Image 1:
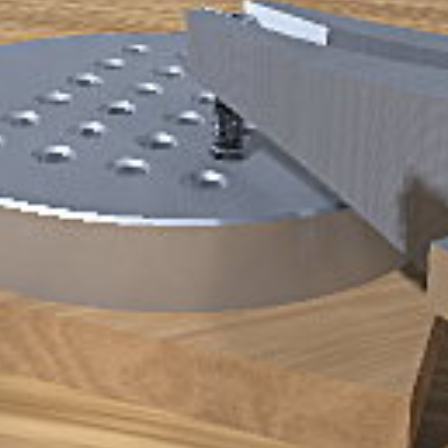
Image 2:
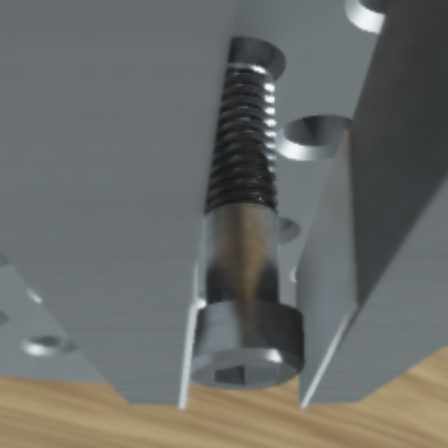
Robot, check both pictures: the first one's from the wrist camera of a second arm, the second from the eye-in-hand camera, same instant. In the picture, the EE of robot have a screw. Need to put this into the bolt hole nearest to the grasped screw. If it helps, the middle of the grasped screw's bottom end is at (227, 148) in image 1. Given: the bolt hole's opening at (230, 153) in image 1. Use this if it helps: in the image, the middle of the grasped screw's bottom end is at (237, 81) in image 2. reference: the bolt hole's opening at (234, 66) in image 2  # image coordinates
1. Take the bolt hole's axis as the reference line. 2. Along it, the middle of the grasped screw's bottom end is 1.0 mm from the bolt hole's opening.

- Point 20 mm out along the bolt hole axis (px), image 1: (233, 72)
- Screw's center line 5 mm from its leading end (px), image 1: (227, 128)
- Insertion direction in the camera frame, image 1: [-0.03, 0.99, 0.17]
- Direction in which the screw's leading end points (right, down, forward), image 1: [-0.03, 0.99, 0.17]
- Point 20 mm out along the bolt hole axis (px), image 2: (239, 246)
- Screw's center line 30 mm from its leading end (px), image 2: (243, 352)
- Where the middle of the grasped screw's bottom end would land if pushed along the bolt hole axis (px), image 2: (236, 72)
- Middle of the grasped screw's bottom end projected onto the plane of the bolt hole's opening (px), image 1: (226, 152)

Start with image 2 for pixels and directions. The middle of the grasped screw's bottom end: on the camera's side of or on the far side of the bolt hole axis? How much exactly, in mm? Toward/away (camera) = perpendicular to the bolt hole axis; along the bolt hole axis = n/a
Far side, 1.1 mm

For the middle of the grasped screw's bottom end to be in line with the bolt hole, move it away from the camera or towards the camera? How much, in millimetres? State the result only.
Towards, 1.1 mm

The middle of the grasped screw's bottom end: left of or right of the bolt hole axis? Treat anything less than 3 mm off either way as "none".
none

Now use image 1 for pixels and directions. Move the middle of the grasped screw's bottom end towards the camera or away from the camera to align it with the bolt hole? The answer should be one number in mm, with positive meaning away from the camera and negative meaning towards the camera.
-0.7

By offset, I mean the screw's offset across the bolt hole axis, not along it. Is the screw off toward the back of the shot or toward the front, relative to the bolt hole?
Toward the back
